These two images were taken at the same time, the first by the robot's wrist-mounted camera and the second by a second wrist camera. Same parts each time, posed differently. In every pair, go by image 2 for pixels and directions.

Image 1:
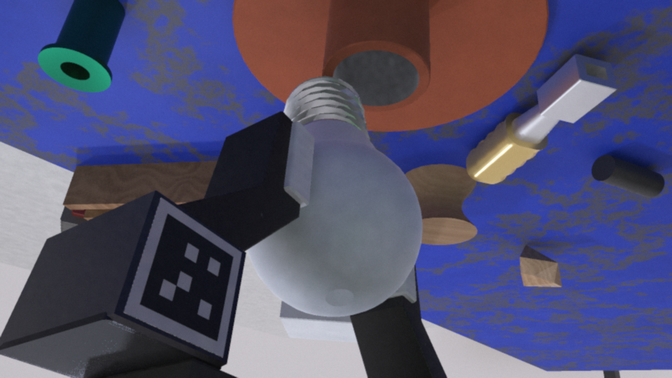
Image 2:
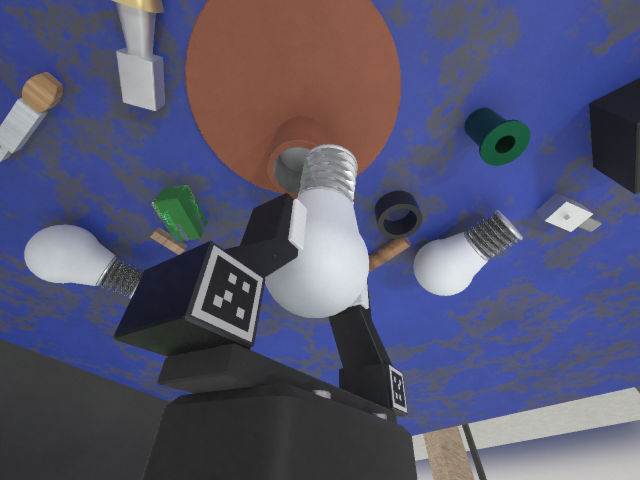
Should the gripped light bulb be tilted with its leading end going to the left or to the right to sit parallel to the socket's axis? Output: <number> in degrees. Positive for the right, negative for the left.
-7
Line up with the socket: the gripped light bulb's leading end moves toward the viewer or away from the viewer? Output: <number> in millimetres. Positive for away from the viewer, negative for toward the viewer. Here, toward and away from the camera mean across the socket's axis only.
9.2
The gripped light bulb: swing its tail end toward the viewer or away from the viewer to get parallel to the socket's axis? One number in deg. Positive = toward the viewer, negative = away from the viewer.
23
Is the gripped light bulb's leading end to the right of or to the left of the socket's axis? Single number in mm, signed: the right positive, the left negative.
15.8
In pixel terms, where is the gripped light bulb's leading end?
(331, 162)
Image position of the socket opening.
(299, 172)
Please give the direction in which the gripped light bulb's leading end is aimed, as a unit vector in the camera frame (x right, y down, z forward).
[0.14, -0.88, 0.45]

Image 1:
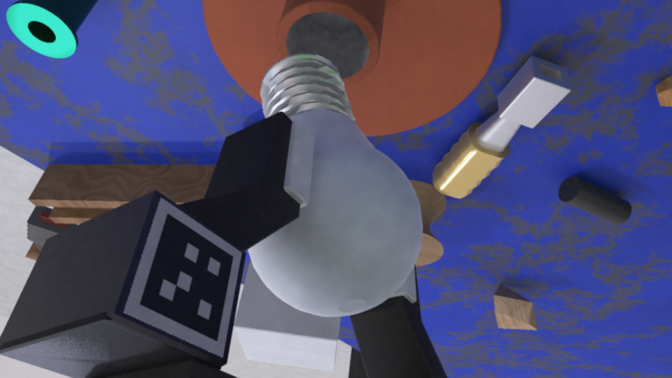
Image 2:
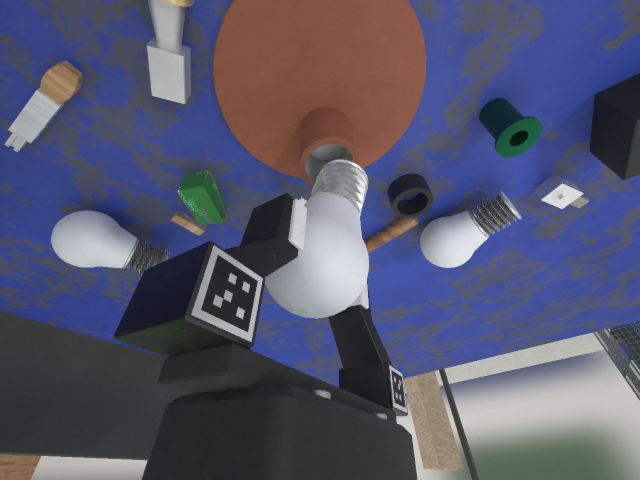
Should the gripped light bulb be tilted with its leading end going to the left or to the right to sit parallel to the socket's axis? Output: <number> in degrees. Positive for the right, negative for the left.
-19
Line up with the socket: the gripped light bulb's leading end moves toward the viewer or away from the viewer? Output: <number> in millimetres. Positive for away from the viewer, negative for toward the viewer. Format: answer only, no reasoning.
1.7
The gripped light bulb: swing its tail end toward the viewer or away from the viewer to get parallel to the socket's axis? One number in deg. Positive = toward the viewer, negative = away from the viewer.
0
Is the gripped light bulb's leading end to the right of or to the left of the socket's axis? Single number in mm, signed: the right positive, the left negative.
6.4
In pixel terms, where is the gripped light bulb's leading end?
(344, 178)
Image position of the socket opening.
(329, 166)
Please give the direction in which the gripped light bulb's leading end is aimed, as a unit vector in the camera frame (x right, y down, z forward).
[0.26, -0.76, 0.59]
